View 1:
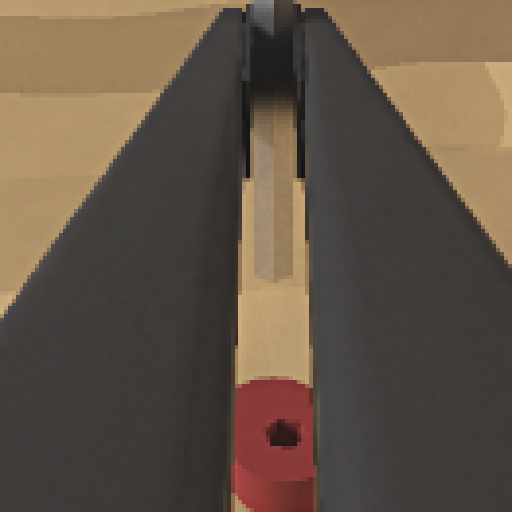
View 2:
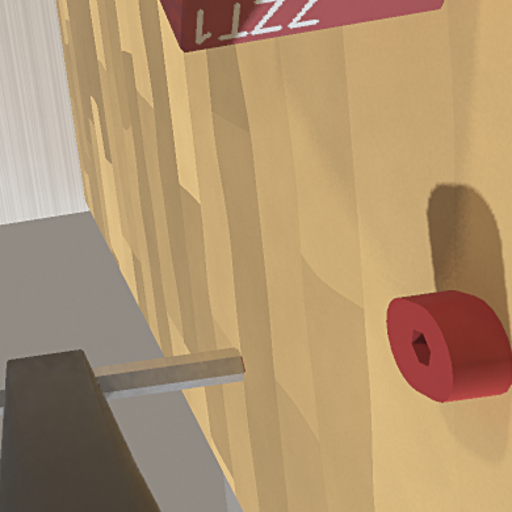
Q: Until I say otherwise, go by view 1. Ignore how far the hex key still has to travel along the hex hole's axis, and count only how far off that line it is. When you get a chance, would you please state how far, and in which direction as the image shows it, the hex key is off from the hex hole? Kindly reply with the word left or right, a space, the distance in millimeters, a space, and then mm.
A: left 2 mm

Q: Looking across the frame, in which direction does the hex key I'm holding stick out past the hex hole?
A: To the left.

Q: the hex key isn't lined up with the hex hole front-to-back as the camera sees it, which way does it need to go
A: forward, toward the camera

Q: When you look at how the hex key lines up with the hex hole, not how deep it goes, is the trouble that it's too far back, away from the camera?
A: Yes

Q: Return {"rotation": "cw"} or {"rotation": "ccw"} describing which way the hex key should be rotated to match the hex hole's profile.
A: {"rotation": "ccw"}

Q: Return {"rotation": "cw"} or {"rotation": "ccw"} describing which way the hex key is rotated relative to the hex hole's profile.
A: {"rotation": "cw"}

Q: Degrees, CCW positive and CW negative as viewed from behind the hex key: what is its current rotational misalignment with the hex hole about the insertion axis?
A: -18.1°
